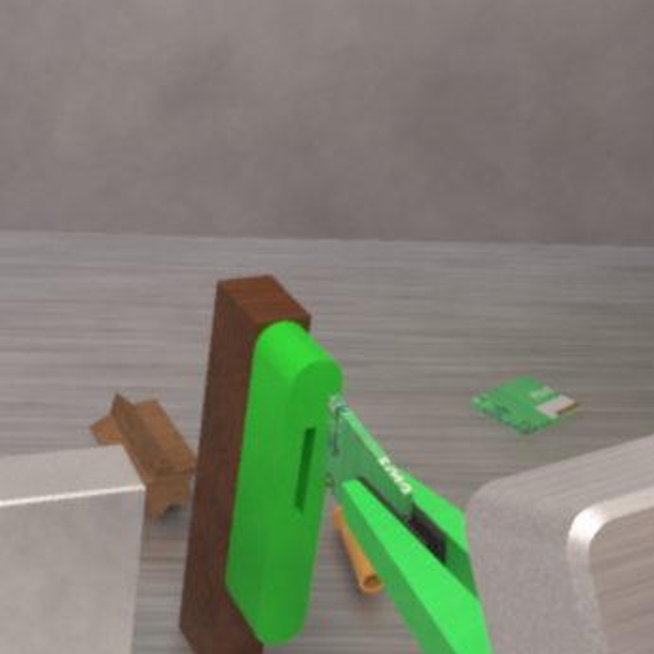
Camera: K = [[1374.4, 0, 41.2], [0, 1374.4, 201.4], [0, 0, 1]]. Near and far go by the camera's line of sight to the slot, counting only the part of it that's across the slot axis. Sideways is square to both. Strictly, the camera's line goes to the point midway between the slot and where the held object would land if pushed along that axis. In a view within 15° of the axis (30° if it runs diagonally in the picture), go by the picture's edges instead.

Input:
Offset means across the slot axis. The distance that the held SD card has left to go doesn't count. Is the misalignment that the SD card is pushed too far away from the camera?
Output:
No
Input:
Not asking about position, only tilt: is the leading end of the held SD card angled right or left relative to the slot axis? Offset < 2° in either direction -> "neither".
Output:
Right
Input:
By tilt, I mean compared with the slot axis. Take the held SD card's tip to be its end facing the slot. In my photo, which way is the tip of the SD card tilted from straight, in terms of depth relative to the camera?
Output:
Toward the camera
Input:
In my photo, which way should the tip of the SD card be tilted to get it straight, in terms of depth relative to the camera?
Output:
Away from the camera
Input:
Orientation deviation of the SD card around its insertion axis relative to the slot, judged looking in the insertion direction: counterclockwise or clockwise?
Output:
counterclockwise
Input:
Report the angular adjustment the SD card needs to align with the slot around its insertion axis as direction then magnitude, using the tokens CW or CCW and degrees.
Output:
CW 7
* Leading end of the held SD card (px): (329, 437)
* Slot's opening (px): (304, 472)
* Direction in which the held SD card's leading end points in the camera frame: [-0.30, -0.49, 0.82]
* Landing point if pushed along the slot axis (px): (307, 412)
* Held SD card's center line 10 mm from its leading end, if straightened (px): (351, 463)
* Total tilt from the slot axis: 5°
